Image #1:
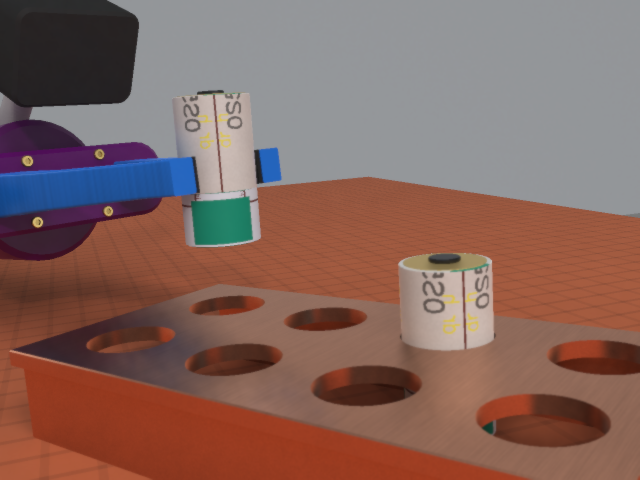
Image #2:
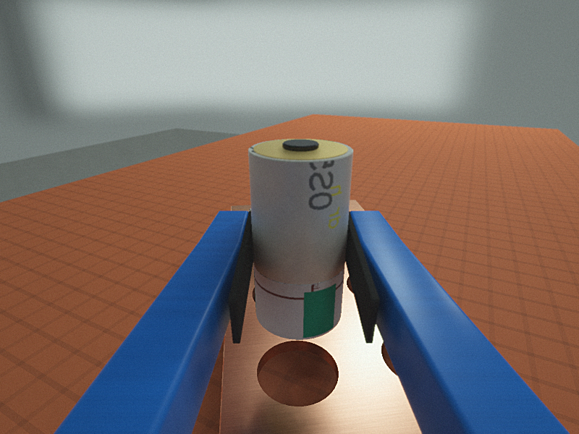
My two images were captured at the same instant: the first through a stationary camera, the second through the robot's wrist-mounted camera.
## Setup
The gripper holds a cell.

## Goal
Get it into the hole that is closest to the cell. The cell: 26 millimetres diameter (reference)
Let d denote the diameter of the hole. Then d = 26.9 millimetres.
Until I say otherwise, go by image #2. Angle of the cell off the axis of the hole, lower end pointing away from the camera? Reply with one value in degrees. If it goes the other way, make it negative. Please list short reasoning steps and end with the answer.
If it were straight, the cell would be seen about 51° from end-on
It's seen about 51° from end-on
Its back end leans 51 - 51 = 0°
Answer: 0
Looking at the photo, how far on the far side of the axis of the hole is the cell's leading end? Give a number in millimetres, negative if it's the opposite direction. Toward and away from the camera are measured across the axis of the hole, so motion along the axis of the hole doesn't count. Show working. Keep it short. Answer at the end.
Image #2: lower end at (298, 310), hole at (297, 369)
Image #1: lower end at (223, 241), hole at (227, 305)
Let g be the gap along the axis, d the offset away from image #2's camera, and s the offset to the right in image #2
s ≈ 0.0 mm
In image #2 it looks 16.7 mm out along the axis: 0.68 g + 0.73 d = 16.7
In image #1 it looks 22.2 mm out along the axis: 0.97 g - 0.2 d - 0.14 s = 22.2
Solving: g = 23.2 mm, d = 1.3 mm
Answer: 1.3
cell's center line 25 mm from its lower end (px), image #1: (217, 169)
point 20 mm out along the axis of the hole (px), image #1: (222, 249)
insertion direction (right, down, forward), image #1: [0.07, 0.98, 0.17]
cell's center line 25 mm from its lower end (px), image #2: (299, 237)
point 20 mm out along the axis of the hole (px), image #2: (298, 321)
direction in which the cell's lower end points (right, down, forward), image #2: [0.00, 0.92, 0.40]
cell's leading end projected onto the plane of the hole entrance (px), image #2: (297, 366)
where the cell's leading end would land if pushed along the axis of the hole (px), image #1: (229, 305)
